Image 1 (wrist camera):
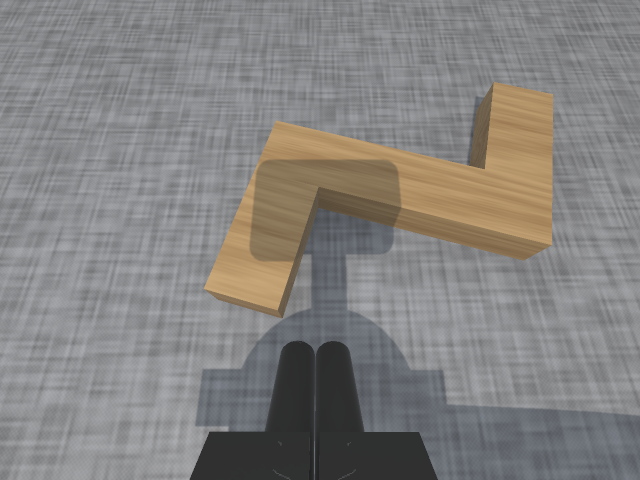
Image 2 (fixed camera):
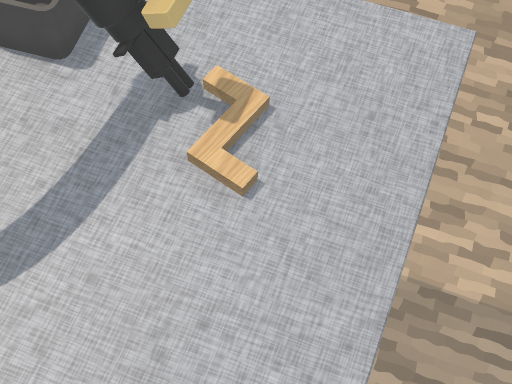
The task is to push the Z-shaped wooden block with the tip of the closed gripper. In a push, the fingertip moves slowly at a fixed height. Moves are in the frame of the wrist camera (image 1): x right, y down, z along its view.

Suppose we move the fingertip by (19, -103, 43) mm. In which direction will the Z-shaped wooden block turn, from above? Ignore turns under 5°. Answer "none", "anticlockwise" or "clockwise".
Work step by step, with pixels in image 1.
The push goes from (315, 359) to (355, 122).
In image 1, it goes mostly up.
The center of mass is at (397, 189).
The push's line passes left of the center of mass.
Pushing up, left of the center of mass, turns it clockwise.
Answer: clockwise
